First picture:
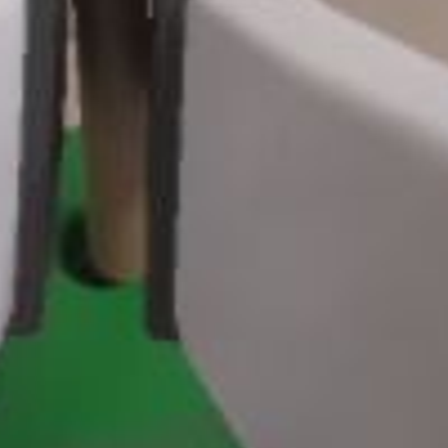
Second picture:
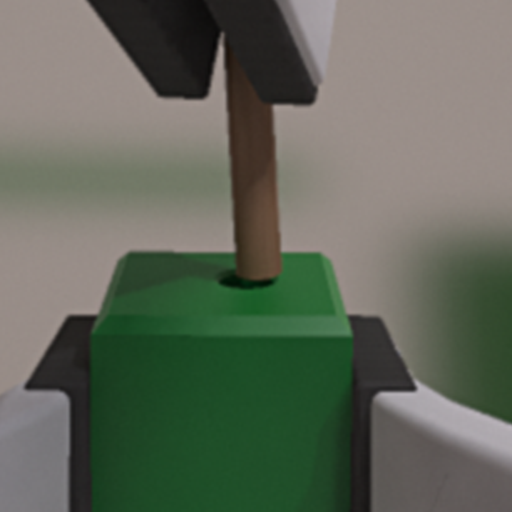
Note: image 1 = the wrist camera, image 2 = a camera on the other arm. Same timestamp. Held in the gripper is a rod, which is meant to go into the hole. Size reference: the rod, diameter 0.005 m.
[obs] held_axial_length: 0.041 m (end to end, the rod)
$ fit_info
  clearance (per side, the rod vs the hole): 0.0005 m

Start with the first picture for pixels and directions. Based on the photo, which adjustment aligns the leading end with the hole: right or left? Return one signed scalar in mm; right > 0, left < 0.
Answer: -1.7
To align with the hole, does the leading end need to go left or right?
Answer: Left
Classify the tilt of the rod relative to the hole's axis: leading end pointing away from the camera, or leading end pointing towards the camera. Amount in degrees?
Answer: Away, 3.1°
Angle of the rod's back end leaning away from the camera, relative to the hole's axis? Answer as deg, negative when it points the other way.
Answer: -3.1
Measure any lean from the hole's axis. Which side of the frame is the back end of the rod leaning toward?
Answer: Left
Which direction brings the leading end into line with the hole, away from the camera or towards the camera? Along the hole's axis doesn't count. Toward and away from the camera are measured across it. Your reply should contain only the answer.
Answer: Away
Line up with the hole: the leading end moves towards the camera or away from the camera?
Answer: Away
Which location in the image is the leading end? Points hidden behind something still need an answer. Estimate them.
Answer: (123, 248)
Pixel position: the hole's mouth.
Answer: (100, 245)
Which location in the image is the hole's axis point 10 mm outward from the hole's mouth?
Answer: (102, 163)
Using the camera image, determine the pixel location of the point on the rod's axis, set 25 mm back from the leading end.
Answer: (113, 47)
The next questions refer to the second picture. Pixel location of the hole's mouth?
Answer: (246, 278)
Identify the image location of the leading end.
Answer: (259, 270)
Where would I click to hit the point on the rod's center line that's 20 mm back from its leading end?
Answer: (249, 88)
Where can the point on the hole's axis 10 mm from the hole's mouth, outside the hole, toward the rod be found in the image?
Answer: (247, 188)
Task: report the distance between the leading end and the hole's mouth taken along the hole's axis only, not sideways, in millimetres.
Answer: 1.3 mm
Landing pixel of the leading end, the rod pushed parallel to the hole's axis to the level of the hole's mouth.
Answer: (258, 282)
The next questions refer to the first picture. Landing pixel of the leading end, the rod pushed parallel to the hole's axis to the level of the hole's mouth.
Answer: (123, 258)
